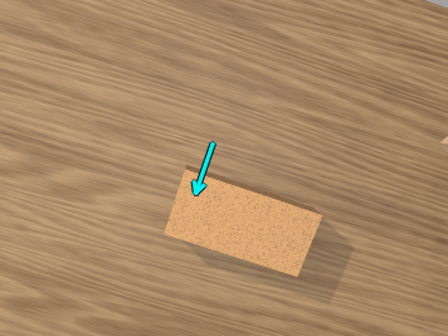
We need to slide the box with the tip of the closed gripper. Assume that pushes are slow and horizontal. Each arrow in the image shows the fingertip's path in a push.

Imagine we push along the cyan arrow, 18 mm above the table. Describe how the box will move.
It slides, and turns counterclockwise by about 20° (seen from above).
